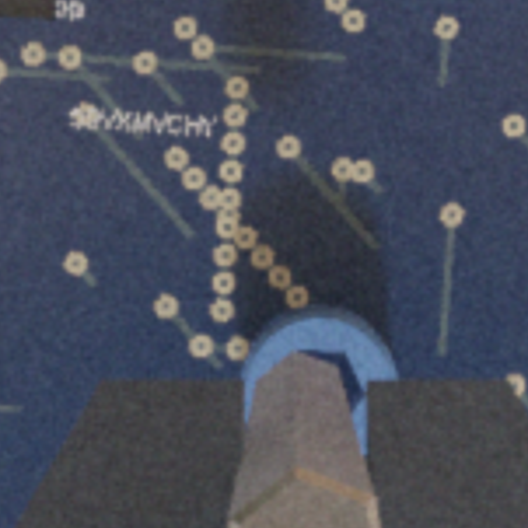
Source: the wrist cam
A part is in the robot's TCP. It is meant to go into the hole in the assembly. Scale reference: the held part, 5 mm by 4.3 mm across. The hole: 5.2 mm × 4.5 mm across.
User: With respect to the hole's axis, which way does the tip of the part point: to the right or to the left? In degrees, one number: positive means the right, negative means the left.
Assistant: 0

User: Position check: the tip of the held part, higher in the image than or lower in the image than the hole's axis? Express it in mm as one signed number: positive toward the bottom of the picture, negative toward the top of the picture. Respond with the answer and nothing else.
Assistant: 0

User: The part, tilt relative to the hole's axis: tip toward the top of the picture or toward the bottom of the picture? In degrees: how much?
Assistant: down, 1°

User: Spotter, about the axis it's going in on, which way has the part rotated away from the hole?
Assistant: Clockwise

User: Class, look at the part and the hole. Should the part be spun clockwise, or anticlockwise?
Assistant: anticlockwise

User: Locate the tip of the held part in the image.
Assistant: (300, 396)

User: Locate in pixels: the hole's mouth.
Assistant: (319, 391)

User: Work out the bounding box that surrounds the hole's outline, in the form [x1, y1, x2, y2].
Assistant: [274, 349, 363, 432]

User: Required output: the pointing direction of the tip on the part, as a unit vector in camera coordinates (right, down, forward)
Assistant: [-0.02, -0.03, 1.00]

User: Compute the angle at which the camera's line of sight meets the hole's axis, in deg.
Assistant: 6°

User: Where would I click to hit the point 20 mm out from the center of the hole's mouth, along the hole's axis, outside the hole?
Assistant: (323, 432)

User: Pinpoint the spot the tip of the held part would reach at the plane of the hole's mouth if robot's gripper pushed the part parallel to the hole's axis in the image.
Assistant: (300, 383)

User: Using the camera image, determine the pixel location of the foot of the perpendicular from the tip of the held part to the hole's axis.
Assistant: (320, 405)
